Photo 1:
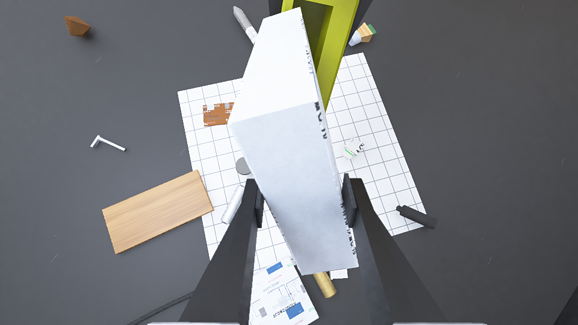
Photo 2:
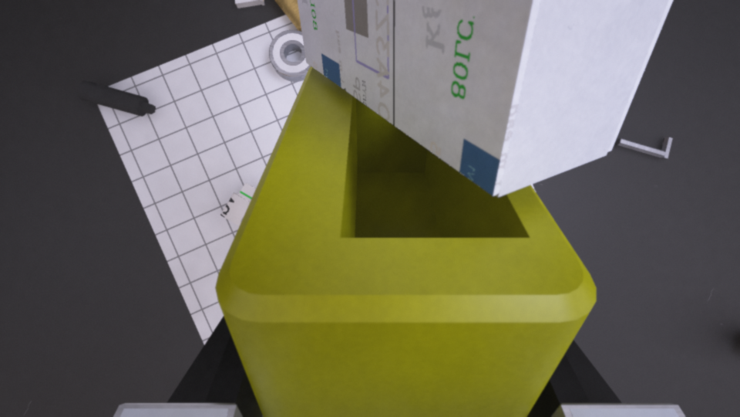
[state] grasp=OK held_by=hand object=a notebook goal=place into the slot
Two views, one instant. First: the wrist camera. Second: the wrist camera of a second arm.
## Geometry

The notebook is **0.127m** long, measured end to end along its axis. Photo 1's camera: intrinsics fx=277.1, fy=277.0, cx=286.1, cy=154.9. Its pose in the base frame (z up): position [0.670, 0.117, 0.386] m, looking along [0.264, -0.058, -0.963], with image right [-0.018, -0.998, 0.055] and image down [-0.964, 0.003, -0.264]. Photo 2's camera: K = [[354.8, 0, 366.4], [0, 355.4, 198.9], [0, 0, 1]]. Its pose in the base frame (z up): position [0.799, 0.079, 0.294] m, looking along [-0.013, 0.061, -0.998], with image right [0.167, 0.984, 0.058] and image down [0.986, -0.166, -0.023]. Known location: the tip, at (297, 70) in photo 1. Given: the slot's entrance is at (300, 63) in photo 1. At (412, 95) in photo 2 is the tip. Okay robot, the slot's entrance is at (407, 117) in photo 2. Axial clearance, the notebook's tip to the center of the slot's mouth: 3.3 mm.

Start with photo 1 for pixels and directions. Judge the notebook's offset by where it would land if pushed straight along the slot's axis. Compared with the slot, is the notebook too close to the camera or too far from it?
Too far
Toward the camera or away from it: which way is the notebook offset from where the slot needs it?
Away
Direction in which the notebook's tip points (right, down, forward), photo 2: [0.04, 0.80, 0.59]
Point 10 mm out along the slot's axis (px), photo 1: (300, 68)
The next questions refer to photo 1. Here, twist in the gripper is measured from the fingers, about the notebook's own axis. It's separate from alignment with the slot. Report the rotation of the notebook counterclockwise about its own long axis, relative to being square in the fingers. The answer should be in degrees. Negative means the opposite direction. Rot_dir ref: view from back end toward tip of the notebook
15.7
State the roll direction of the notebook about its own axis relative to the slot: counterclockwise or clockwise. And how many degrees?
Counterclockwise, 26.8°
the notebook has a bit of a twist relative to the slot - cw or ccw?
ccw
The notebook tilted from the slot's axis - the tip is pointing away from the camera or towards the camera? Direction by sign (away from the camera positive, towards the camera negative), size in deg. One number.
-0.5
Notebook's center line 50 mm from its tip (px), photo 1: (299, 103)
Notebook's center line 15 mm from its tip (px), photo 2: (415, 20)
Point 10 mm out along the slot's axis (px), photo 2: (411, 70)
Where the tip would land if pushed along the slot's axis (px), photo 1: (297, 69)
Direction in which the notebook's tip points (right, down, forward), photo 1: [0.01, -0.60, 0.80]
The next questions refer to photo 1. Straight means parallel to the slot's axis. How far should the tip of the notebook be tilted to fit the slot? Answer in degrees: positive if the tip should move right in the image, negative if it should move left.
+2.5°
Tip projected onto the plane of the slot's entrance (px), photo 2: (411, 109)
